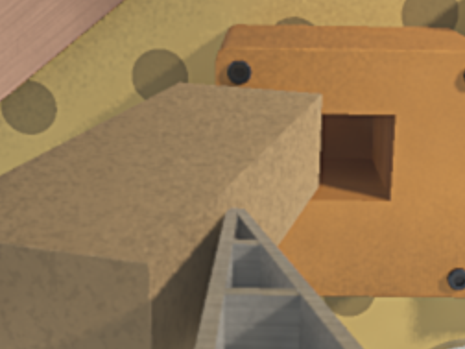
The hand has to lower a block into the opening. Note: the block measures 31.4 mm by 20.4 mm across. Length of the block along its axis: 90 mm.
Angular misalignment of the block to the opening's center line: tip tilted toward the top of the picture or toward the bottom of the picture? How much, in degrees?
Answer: up, 1°
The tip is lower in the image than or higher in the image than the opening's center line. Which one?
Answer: higher
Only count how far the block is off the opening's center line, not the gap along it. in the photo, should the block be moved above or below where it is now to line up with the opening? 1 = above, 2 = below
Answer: 2
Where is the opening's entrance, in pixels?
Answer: [325, 157]
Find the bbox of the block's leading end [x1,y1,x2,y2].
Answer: [179, 82, 322, 187]
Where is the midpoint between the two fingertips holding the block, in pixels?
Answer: [97, 247]
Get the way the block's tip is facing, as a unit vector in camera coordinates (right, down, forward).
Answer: [0.26, -0.30, 0.92]
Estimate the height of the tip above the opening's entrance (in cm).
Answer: 1.38 cm
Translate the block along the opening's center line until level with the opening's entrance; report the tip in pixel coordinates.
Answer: [250, 120]
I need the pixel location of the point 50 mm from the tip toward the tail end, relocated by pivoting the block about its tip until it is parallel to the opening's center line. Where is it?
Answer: [241, 210]
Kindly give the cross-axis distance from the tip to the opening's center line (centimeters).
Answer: 1.96 cm
